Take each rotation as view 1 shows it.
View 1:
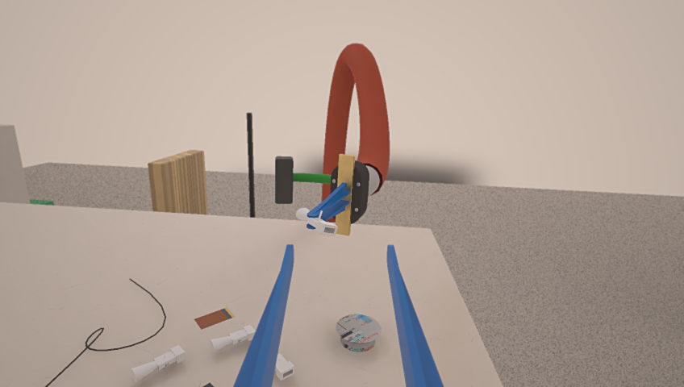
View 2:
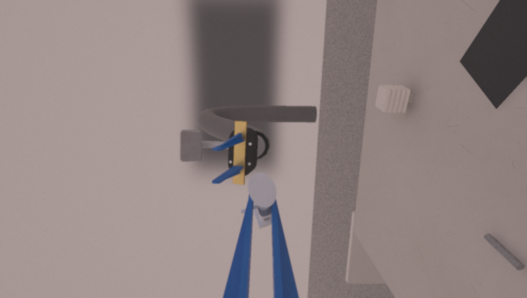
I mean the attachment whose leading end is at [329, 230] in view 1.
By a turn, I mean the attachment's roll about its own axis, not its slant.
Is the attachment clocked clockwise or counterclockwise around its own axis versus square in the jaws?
clockwise
